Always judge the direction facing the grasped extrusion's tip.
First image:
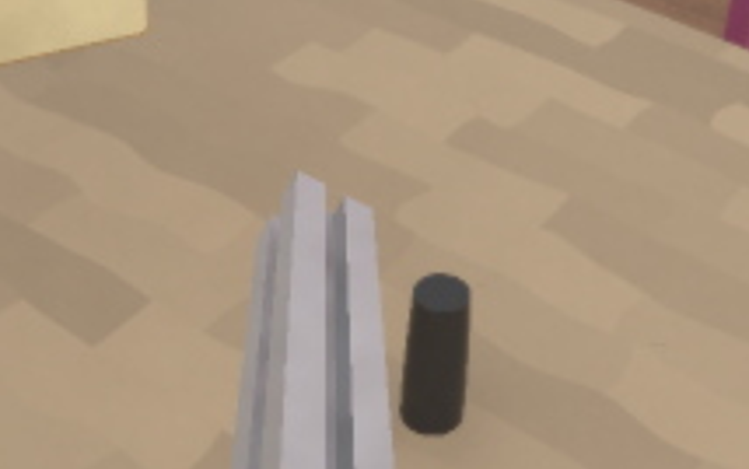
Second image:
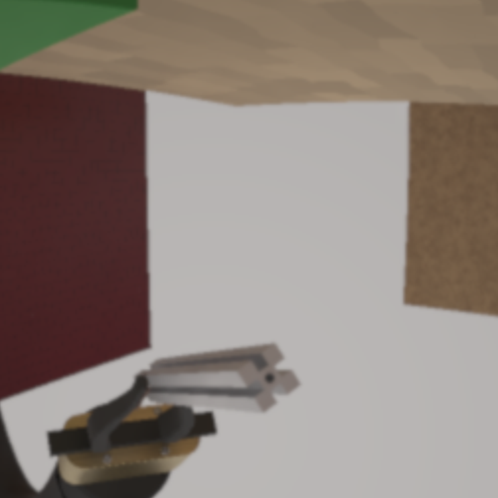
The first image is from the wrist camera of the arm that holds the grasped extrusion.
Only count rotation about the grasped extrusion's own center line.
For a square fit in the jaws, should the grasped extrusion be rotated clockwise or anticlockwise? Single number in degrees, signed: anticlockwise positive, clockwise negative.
-29
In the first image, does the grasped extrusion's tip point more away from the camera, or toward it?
away
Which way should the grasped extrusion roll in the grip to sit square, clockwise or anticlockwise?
clockwise
